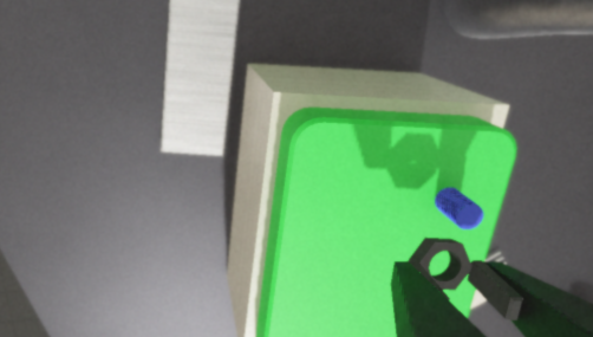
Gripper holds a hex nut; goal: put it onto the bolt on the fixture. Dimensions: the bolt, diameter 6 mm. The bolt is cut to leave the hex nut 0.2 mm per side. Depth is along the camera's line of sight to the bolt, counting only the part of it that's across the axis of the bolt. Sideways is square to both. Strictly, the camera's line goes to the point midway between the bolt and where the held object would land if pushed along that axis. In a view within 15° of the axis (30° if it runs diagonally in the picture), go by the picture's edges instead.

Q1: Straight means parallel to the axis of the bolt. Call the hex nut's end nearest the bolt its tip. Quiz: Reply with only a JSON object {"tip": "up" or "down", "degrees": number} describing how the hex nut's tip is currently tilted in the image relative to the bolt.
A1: {"tip": "down", "degrees": 9}

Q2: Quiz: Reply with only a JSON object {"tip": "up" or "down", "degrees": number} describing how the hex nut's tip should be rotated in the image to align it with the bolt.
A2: {"tip": "up", "degrees": 9}

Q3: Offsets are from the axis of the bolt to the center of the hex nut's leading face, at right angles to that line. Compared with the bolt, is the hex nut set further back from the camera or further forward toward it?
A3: Further forward

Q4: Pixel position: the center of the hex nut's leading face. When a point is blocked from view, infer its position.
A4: [434, 260]

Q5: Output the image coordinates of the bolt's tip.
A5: [470, 217]

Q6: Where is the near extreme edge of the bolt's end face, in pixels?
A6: [461, 209]

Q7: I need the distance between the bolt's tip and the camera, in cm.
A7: 13.9 cm

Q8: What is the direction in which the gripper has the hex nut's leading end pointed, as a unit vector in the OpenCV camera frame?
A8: [-0.01, -0.22, 0.98]

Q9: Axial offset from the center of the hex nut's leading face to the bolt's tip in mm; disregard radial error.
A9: 6 mm

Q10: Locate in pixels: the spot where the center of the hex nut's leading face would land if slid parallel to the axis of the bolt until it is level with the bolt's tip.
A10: [423, 249]
